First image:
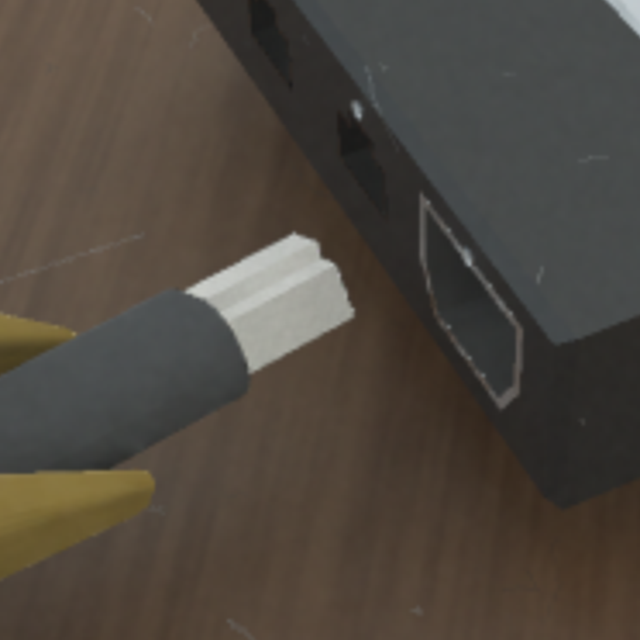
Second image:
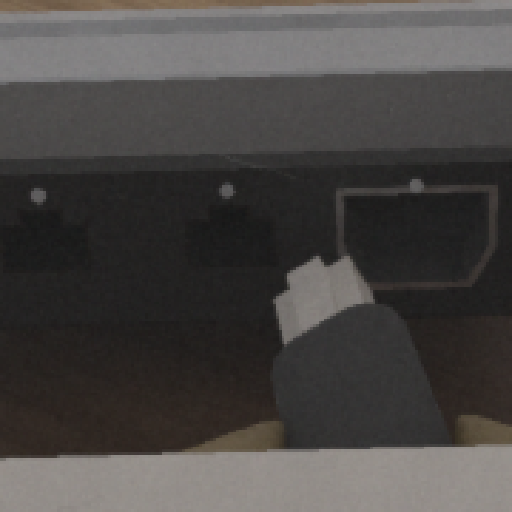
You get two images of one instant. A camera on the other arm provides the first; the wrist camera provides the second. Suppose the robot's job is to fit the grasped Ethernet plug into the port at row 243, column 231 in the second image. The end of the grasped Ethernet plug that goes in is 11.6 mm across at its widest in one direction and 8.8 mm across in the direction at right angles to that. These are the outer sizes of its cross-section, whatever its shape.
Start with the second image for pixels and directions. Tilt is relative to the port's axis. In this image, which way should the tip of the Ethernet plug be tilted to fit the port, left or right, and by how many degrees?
Right, 10 degrees
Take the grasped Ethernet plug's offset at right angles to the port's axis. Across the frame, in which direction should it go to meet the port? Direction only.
left
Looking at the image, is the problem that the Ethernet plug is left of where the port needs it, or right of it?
It's right of it.
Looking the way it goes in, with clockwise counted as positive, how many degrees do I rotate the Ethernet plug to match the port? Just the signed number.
+27
